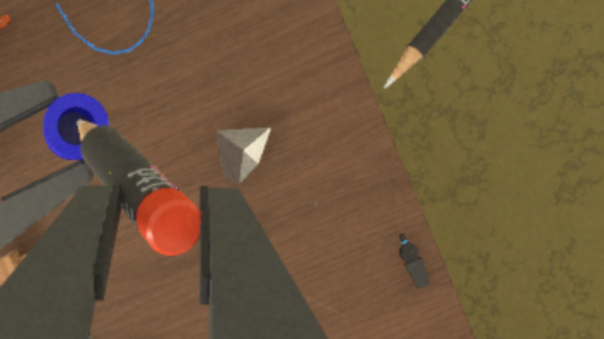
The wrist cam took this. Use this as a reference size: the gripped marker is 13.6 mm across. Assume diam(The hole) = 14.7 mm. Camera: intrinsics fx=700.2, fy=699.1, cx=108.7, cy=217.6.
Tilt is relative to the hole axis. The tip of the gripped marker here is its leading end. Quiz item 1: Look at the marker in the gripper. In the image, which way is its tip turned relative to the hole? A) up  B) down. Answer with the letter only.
A

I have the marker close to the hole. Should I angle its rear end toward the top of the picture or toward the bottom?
Top

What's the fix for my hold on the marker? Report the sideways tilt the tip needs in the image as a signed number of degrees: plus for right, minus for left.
11°

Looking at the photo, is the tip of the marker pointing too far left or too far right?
It's pointing too far left.

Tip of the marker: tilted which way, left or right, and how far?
11° to the left
